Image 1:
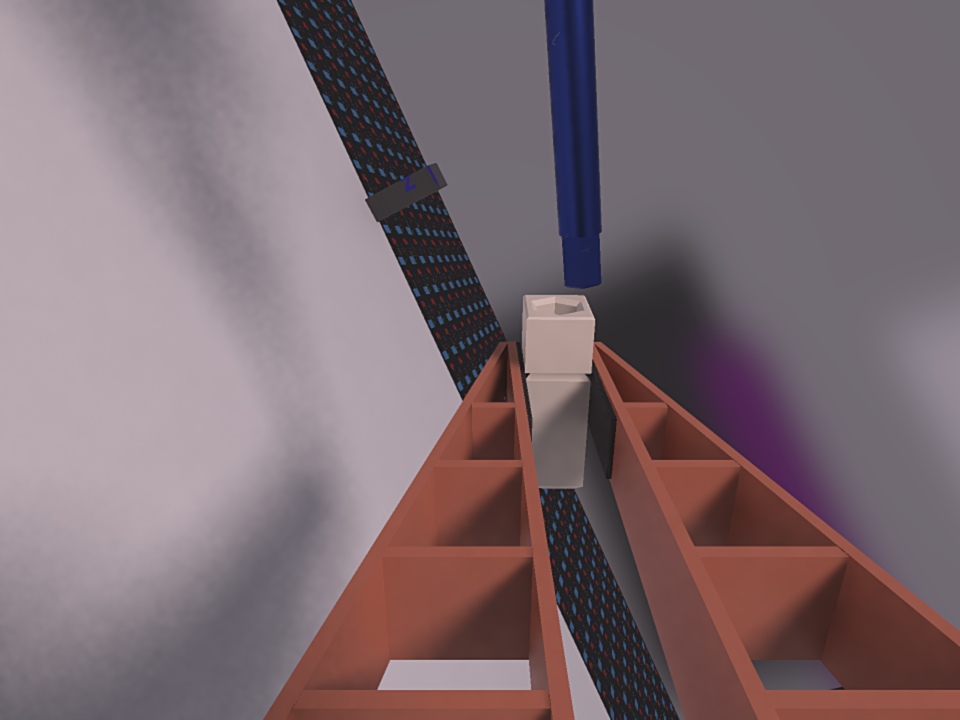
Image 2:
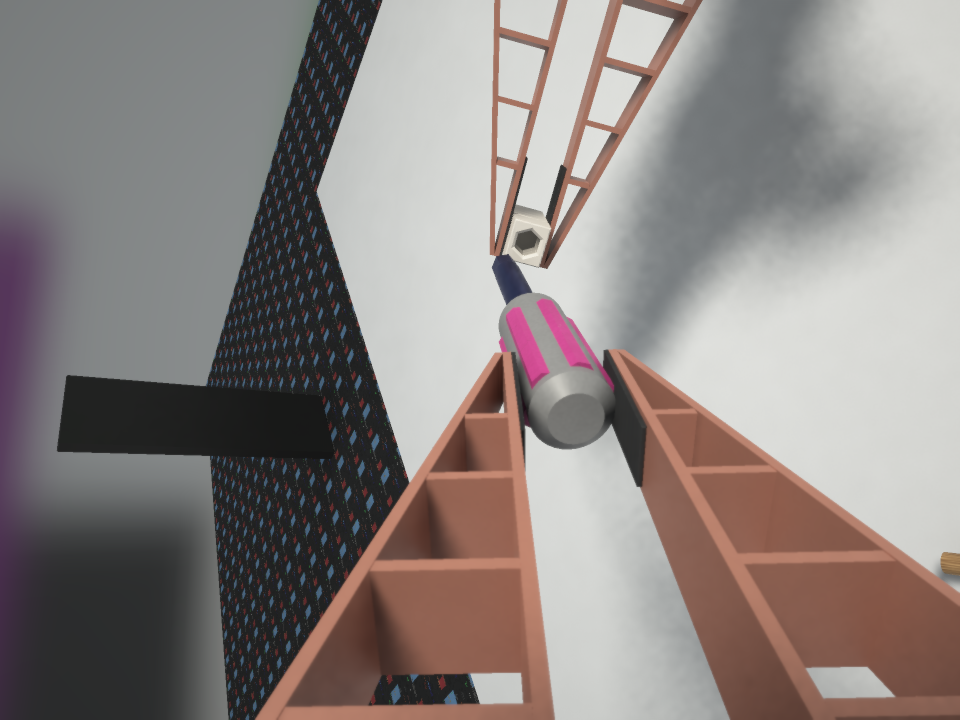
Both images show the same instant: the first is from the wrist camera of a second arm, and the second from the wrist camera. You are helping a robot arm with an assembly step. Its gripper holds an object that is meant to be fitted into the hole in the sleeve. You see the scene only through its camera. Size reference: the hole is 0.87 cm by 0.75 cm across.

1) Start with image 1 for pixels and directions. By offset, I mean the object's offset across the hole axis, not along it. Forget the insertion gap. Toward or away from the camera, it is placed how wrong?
Too far away from the camera

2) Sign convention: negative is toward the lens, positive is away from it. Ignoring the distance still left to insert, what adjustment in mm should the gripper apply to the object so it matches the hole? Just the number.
-9.0

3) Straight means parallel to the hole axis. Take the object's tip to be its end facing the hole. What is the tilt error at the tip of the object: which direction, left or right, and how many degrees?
Right, 6.3°

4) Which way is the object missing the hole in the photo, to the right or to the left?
It's missing it to the right.
